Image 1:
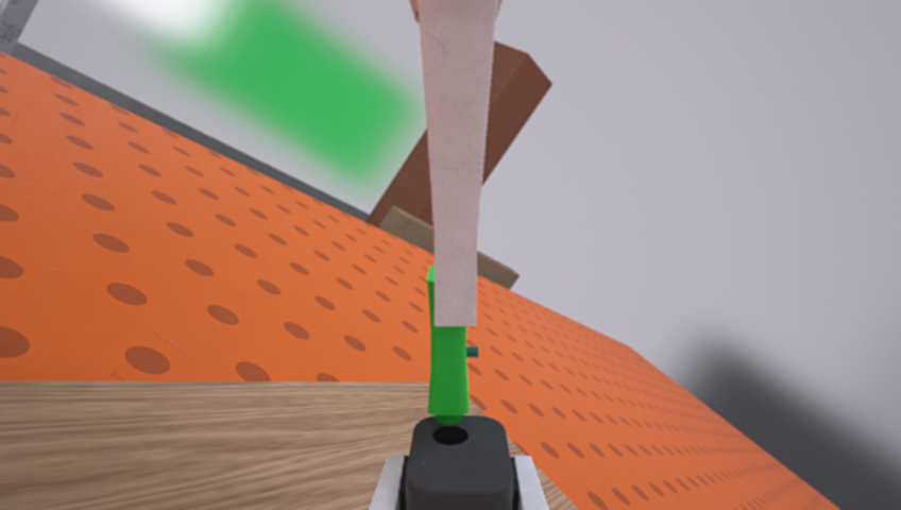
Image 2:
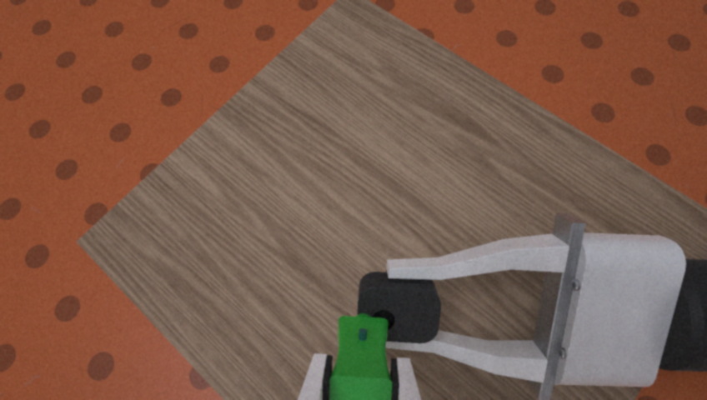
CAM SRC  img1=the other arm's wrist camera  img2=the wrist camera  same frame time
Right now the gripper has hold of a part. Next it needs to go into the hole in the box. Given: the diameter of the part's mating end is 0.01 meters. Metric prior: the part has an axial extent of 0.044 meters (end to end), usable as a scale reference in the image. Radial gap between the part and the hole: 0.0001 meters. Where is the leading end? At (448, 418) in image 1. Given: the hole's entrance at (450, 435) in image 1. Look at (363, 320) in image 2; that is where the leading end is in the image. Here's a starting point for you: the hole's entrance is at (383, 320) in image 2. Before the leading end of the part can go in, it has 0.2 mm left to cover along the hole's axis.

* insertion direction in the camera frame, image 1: [0.00, 0.98, 0.19]
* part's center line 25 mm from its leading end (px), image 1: (449, 338)
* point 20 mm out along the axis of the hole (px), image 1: (450, 367)
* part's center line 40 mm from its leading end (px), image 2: (360, 383)
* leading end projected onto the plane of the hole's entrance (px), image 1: (448, 419)

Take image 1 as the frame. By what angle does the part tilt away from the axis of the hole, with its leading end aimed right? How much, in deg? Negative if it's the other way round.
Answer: 0

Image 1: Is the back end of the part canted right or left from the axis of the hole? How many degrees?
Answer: 0°
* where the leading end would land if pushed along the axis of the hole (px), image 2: (363, 320)

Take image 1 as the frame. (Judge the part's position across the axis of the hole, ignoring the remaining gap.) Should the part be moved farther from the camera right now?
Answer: No

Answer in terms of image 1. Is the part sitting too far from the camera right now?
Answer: Yes

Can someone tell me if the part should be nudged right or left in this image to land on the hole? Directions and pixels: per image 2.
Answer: It should be nudged right.

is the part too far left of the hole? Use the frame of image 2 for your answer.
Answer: yes
